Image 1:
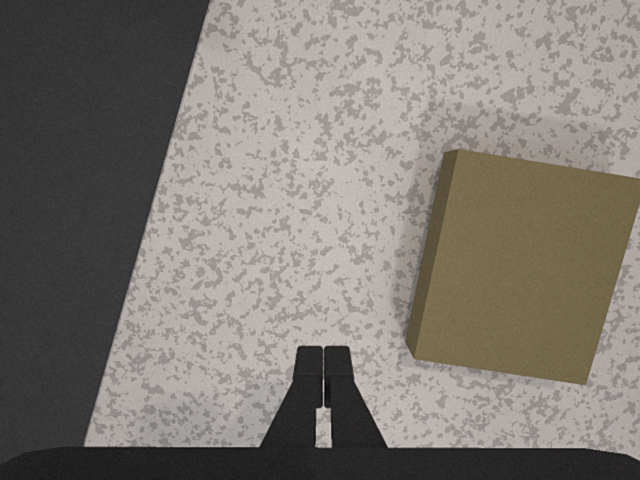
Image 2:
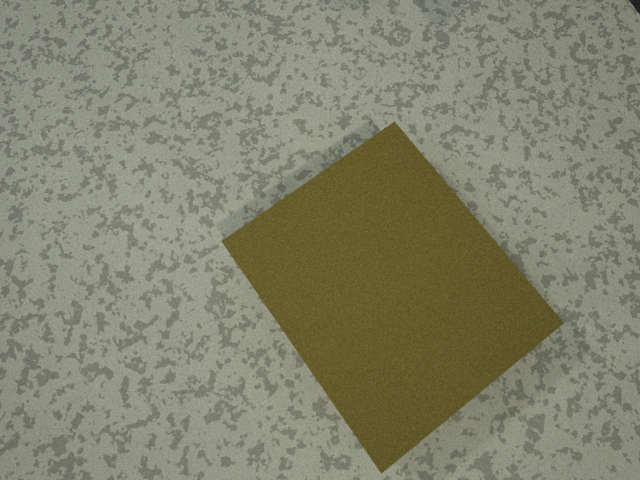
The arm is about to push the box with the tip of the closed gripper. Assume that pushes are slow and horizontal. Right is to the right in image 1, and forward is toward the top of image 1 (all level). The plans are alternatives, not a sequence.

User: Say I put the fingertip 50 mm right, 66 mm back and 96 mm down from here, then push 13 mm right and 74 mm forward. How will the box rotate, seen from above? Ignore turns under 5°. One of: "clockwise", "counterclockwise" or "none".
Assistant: clockwise

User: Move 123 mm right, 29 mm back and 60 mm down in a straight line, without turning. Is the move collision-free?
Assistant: Yes

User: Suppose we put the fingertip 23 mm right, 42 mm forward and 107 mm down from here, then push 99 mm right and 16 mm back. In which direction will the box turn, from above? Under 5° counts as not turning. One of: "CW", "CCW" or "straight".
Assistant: CW

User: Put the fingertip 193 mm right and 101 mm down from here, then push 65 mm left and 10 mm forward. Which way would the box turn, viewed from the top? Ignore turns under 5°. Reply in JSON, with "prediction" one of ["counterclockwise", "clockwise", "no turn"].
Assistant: {"prediction": "no turn"}

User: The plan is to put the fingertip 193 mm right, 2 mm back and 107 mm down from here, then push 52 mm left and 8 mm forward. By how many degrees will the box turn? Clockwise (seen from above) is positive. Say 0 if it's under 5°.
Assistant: 0

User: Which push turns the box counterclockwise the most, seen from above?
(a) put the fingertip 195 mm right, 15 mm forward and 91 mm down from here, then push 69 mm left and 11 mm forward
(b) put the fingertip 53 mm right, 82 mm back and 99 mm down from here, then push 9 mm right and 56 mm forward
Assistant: (a)
